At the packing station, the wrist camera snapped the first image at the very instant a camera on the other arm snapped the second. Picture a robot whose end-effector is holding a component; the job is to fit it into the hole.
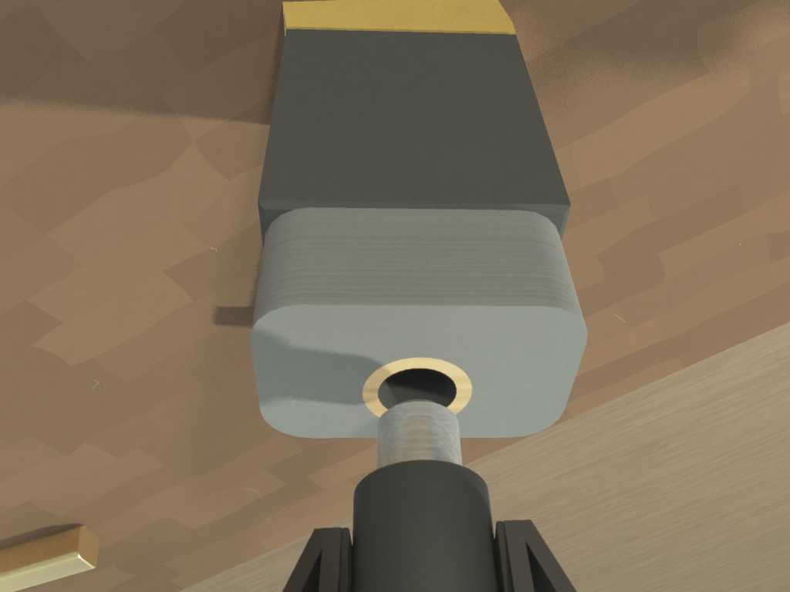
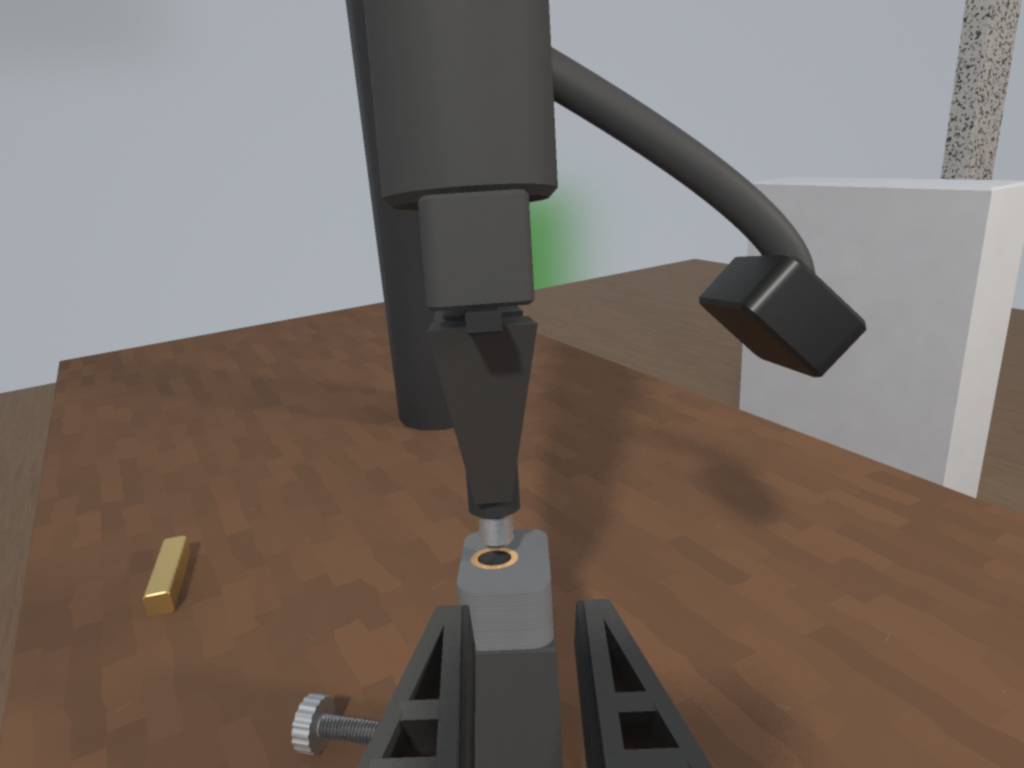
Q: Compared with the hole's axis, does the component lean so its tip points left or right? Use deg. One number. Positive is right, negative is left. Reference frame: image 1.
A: 1
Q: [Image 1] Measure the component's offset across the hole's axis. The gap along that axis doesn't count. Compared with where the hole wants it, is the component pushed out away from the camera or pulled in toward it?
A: Pulled in
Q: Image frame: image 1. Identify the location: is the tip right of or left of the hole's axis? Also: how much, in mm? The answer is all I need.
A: 0.3 mm left
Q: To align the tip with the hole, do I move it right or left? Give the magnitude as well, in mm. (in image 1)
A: 0.3 mm right
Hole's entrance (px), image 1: (417, 393)
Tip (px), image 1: (417, 416)
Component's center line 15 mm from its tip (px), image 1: (421, 503)
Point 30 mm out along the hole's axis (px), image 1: (428, 572)
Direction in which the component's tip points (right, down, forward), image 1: [-0.02, -0.70, 0.71]
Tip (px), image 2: (497, 543)
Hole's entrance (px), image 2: (494, 558)
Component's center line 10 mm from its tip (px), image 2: (495, 518)
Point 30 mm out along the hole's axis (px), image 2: (488, 481)
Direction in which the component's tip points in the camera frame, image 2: [0.07, 0.98, 0.19]
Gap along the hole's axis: 5.5 mm
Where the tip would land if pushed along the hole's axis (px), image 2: (498, 557)
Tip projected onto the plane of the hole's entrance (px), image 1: (415, 388)
